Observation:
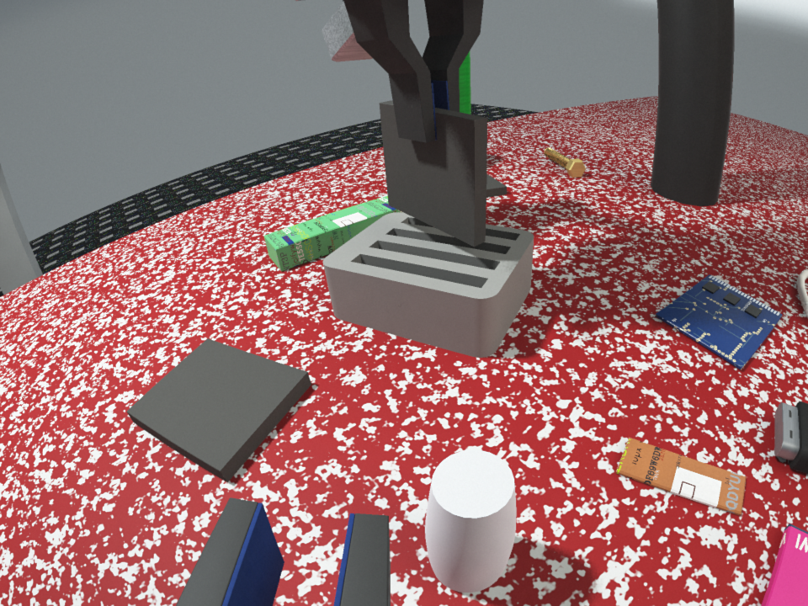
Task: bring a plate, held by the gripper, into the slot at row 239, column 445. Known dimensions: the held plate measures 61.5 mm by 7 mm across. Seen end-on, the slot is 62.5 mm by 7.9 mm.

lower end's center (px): (432, 221)
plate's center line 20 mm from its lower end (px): (430, 182)
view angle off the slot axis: 64°
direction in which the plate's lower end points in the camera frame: [0.07, 0.80, 0.59]
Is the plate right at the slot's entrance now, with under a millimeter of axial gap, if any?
no
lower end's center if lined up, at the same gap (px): (444, 223)
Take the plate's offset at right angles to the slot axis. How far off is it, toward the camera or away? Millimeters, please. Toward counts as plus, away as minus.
-3.1 mm
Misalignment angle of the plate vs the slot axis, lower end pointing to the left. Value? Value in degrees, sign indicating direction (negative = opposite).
+2
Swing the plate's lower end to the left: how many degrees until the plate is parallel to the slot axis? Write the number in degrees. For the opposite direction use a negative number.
-2
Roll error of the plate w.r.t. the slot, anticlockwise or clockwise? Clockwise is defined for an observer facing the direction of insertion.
clockwise
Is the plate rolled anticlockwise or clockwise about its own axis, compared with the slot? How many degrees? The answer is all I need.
23° clockwise
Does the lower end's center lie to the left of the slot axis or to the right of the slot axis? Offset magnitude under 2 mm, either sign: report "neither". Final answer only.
left
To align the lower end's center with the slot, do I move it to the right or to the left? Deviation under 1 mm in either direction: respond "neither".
right
